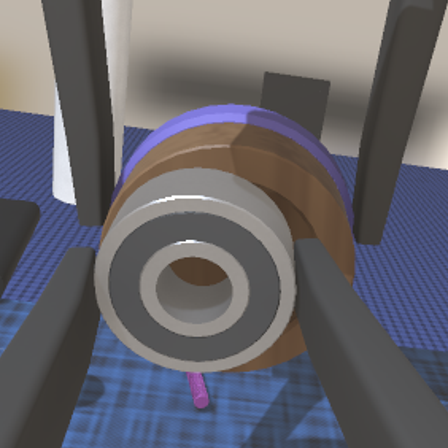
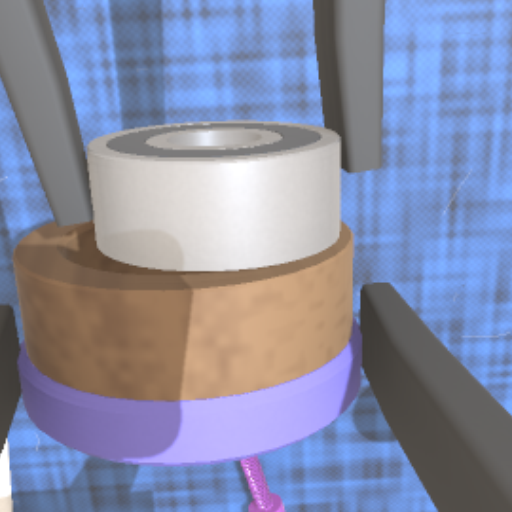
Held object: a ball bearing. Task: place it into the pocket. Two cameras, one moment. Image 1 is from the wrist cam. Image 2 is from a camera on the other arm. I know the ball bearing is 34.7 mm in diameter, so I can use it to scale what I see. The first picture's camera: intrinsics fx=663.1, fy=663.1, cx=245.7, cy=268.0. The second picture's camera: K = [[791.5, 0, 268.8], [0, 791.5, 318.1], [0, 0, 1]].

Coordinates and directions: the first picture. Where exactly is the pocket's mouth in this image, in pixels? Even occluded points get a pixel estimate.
(226, 269)
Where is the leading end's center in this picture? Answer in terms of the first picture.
(201, 255)
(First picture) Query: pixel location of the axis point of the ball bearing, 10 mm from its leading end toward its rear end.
(196, 281)
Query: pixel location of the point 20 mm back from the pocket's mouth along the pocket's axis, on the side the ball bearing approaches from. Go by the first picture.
(219, 326)
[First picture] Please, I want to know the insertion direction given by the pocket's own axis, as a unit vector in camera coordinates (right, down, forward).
[0.03, -0.47, 0.88]
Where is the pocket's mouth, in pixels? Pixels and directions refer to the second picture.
(185, 235)
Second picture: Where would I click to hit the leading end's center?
(219, 233)
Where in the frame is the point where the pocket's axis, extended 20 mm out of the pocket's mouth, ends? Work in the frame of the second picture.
(176, 94)
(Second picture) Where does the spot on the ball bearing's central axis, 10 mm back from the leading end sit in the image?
(215, 163)
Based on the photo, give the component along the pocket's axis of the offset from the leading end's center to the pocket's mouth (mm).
1 mm
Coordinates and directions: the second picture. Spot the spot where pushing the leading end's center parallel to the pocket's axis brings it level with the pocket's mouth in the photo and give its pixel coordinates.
(219, 238)
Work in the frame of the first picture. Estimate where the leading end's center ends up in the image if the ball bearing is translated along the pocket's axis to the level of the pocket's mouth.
(202, 253)
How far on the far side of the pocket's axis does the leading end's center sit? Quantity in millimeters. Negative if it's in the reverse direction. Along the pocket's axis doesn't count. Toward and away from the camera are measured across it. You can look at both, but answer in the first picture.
-3
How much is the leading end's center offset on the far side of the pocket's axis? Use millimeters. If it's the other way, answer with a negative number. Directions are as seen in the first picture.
-3
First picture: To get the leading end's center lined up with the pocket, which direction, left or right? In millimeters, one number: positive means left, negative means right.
-5
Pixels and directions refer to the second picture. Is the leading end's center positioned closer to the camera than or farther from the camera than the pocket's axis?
closer
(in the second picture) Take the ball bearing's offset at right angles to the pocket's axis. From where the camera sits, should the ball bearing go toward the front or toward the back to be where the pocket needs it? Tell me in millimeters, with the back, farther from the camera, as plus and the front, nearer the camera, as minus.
+3 mm
